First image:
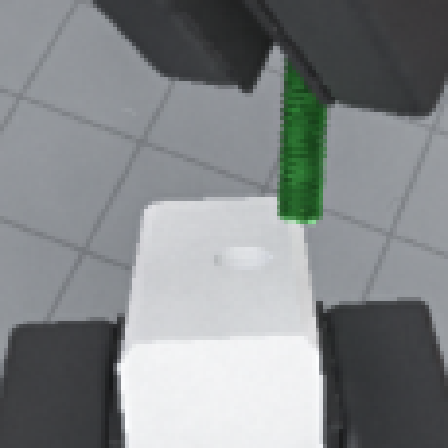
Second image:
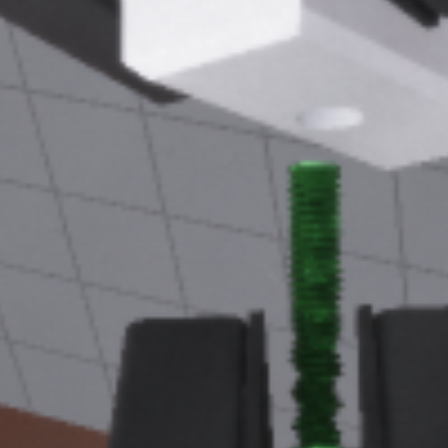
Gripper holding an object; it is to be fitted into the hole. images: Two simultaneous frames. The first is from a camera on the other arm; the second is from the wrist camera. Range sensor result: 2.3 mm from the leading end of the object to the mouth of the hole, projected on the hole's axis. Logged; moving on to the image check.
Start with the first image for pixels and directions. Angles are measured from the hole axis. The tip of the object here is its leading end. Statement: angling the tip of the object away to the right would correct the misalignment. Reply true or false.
true
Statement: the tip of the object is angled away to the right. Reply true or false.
false
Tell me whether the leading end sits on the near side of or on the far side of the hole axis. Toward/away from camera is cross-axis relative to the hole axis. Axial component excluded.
far side
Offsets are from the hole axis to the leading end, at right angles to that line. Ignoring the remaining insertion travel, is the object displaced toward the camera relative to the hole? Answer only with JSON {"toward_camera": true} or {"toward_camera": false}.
{"toward_camera": false}
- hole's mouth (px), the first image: (242, 258)
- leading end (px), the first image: (299, 216)
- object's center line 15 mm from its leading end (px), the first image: (305, 98)
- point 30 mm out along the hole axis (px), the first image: (229, 12)
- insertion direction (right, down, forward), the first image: [0.02, 0.92, 0.40]
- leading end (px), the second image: (314, 167)
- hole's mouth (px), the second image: (329, 118)
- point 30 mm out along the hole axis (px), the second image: (342, 408)
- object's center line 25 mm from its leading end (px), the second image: (316, 398)
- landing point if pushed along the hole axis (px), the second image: (313, 147)
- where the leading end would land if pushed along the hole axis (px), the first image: (299, 233)
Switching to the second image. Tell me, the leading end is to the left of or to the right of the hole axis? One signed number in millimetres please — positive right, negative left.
-1.9
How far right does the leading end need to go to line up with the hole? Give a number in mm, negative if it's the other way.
+1.9
